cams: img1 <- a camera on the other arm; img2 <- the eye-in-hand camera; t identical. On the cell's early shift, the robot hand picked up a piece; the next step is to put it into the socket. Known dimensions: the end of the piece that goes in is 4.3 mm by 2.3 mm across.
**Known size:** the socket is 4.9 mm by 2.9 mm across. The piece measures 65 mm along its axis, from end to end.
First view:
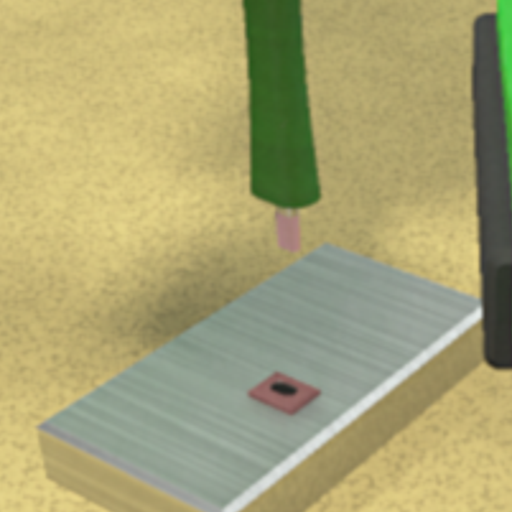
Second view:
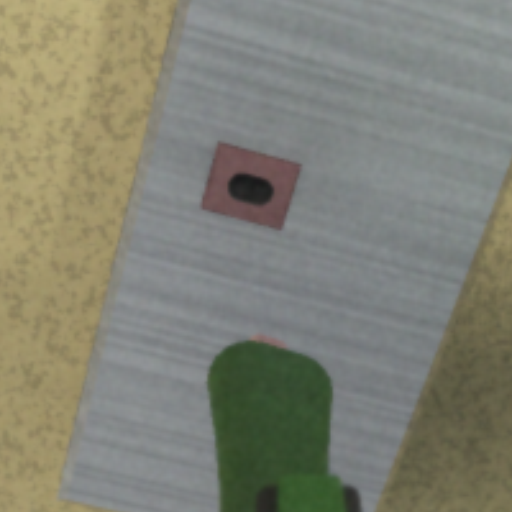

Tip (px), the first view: (289, 246)
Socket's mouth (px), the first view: (283, 388)
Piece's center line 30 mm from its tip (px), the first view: (276, 71)
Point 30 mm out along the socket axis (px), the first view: (273, 228)
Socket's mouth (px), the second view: (250, 189)
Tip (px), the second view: (268, 347)
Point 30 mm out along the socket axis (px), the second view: (253, 297)
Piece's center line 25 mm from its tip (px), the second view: (272, 459)
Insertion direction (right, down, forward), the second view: [0.00, -0.56, 0.83]
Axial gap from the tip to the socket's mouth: 22.0 mm
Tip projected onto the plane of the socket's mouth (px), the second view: (264, 265)
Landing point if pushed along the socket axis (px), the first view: (296, 359)

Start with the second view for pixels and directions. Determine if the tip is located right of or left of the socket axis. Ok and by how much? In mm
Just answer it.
Right, 1.2 mm

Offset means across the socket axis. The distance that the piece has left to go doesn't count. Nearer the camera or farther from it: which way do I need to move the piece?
Nearer the camera.

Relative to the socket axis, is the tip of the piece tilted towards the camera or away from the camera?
Away

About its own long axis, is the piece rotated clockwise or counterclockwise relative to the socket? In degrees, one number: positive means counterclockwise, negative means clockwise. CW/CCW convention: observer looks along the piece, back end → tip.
-2.5

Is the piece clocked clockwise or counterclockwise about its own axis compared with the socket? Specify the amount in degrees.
Clockwise, 2.5°
